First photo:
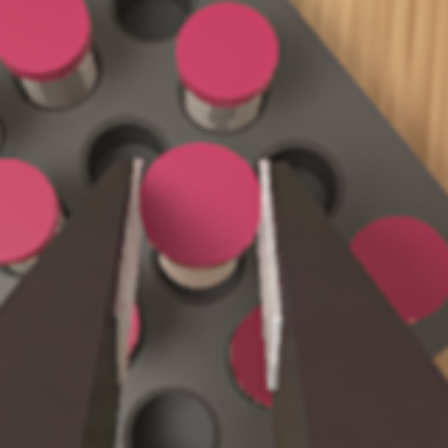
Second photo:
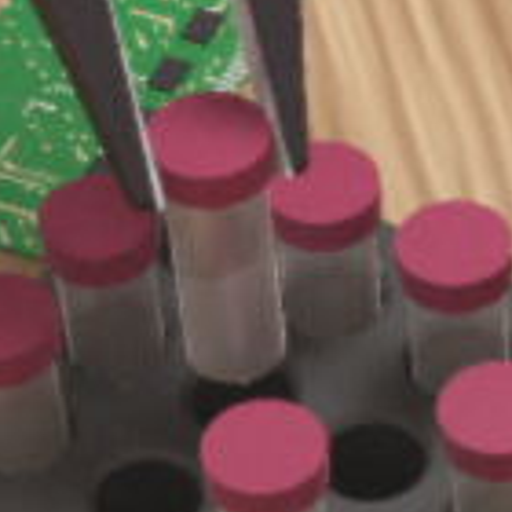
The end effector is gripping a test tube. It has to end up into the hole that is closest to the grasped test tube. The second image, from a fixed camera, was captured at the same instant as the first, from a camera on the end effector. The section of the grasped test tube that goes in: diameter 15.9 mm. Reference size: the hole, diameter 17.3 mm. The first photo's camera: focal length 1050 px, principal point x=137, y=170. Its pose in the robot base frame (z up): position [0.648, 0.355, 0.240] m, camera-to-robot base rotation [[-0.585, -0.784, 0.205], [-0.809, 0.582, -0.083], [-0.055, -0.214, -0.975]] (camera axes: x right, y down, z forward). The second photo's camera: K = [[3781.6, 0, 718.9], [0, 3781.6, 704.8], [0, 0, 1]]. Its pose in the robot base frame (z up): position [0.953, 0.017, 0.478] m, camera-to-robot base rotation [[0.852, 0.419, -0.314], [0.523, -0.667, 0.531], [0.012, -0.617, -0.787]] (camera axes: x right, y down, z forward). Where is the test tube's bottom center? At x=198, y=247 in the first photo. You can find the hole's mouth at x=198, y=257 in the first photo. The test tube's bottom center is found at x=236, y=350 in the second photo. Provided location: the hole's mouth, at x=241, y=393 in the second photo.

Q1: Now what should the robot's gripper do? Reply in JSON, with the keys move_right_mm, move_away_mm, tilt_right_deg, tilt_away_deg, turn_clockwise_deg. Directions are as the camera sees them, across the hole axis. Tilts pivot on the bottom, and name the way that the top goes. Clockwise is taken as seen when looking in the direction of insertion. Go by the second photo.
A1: {"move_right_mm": -0.1, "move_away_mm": 0.6, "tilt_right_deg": 0, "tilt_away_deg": 0, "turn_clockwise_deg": 0}
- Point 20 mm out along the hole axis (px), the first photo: x=198, y=243
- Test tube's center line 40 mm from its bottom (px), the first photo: x=199, y=211
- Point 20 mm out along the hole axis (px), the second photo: x=230, y=307
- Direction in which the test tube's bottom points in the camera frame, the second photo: [-0.01, 0.62, 0.79]
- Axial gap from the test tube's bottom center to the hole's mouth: 11 mm
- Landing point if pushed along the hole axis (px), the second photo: x=242, y=395
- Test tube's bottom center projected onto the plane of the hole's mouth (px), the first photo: x=198, y=255
